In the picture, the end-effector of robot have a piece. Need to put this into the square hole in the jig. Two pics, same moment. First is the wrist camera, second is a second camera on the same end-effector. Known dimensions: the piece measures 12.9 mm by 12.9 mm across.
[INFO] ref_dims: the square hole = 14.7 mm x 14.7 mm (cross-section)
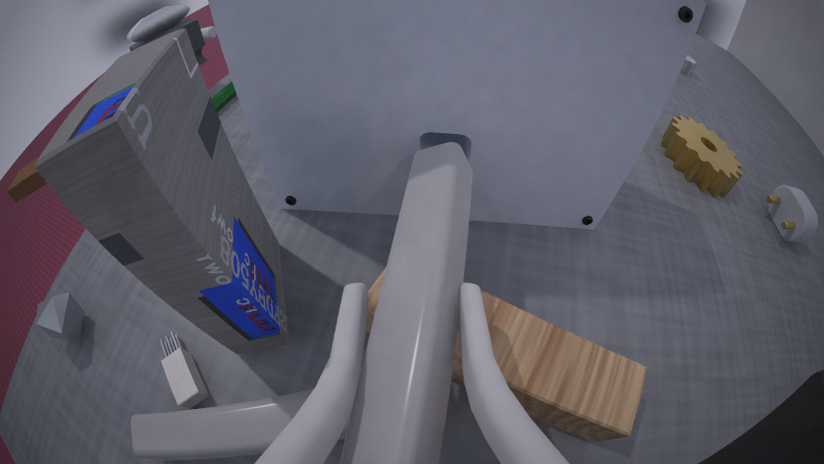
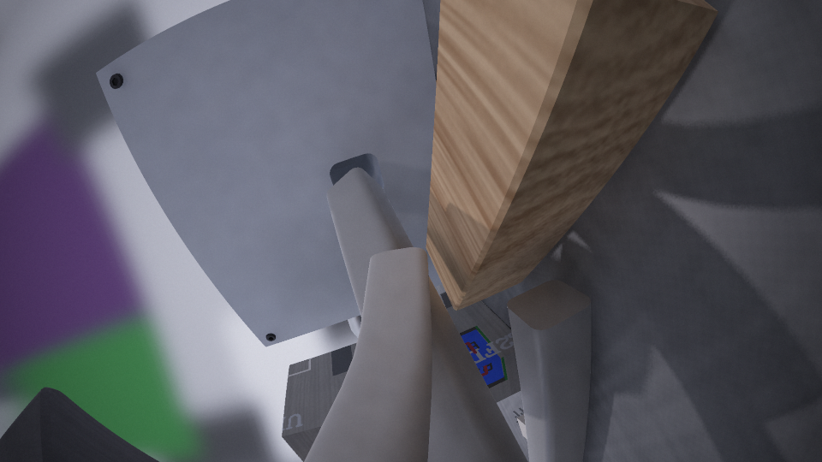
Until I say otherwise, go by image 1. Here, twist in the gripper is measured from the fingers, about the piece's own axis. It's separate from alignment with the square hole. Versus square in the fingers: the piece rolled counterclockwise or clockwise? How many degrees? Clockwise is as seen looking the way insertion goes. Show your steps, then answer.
Across its leading end, its midline runs from (422, 169) to (467, 159)
Square in the fingers, that would run from (419, 161) to (468, 167)
So it's rolled about 27° counterclockwise
=> 27 degrees counterclockwise

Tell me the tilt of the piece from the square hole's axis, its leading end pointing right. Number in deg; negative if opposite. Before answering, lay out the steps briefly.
Leading end at (443, 164)
50 mm back along its center line: (411, 354)
If it were straight, that would be at (436, 357)
The difference has a component of 24.8 px left
At about 5.61 px/mm, that's 24.8 / 5.61 = 4.4 mm
Its tail end leans asin(4.4 / 50) = 5° that way, so its leading end points right
=> 5

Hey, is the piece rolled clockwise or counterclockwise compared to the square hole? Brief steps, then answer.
Across its leading end, its midline runs from (422, 169) to (467, 159)
Matched to the square hole, that would run from (419, 161) to (468, 167)
So it's rolled about 27° counterclockwise
=> Counterclockwise

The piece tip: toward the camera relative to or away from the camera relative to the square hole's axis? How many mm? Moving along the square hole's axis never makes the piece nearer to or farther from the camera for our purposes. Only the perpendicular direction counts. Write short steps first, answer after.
Image 1: leading end at (443, 164), square hole at (443, 154)
Image 2: leading end at (355, 192), square hole at (357, 179)
Let g be the gap along the axis, d the offset away from image 1's camera, and s the offset to the right in image 1
s ≈ 0.1 mm
In image 1 it looks 2.8 mm out along the axis: 0.64 g + 0.77 d = 2.8
In image 2 it looks -2.1 mm across the axis (right is positive): 1.0 d + 0.06 s = -2.1
Solving: g = 6.9 mm, d = -2.1 mm
=> 2.1 mm toward

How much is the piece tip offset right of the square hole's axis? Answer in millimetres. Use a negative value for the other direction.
0.1
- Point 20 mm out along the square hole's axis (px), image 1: (442, 207)
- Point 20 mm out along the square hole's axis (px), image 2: (373, 214)
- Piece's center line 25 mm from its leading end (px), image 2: (379, 253)
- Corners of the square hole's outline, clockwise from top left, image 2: (326, 166), (375, 150), (386, 192), (341, 207)
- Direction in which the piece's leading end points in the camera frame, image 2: [-0.34, -0.62, 0.71]
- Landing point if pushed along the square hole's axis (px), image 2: (350, 182)
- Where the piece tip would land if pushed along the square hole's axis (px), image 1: (444, 148)

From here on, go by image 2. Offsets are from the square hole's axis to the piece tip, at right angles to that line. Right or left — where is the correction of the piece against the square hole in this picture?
Right
